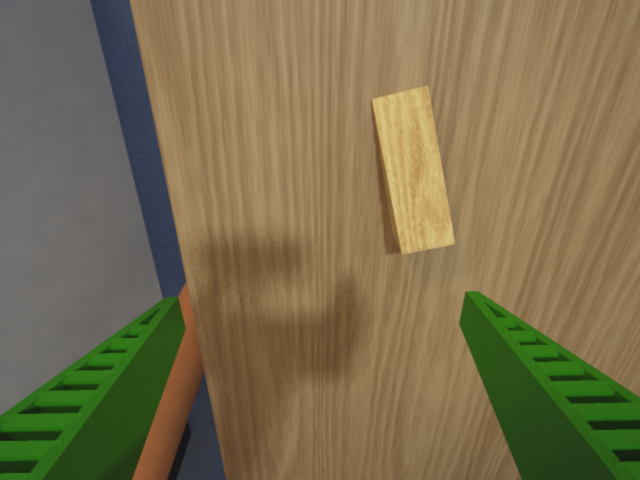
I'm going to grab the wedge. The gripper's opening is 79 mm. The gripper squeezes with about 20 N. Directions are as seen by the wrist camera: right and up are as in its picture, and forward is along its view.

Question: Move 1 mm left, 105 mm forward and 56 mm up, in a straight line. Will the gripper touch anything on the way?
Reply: No.

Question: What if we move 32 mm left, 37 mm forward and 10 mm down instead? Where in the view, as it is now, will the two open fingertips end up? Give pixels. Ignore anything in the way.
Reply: (134, 320) and (340, 316)

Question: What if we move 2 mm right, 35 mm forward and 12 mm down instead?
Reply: (222, 327) and (432, 323)

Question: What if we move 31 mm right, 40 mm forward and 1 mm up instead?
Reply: (299, 290) and (500, 286)
